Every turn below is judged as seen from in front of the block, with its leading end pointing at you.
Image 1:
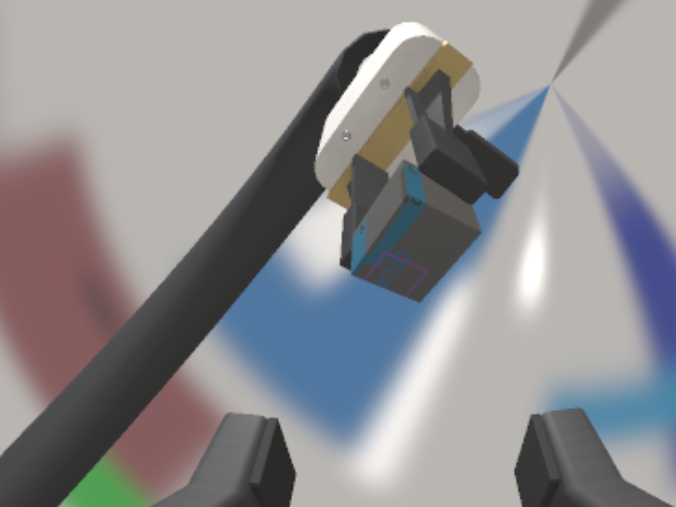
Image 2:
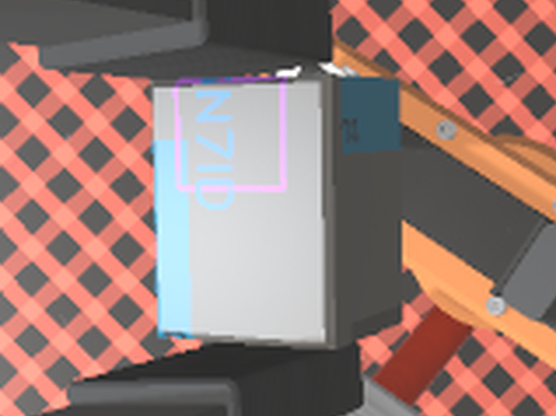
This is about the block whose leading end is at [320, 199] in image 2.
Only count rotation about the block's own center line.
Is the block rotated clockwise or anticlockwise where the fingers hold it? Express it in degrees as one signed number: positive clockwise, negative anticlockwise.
-5
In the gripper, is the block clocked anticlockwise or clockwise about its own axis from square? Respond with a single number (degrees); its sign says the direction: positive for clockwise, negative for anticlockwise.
-5
